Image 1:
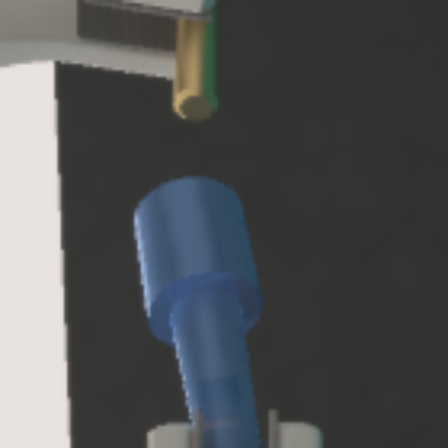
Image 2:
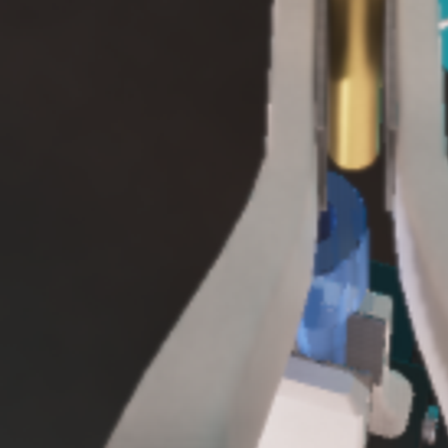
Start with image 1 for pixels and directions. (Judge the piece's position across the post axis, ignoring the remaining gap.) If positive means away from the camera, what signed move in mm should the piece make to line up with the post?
-4.5 mm
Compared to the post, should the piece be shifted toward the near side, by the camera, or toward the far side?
Toward the near side, 4.5 mm.
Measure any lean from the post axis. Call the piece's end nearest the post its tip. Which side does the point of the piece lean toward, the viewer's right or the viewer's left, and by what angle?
The viewer's left, 8°
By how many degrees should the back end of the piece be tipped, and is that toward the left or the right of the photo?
8°, toward the left.
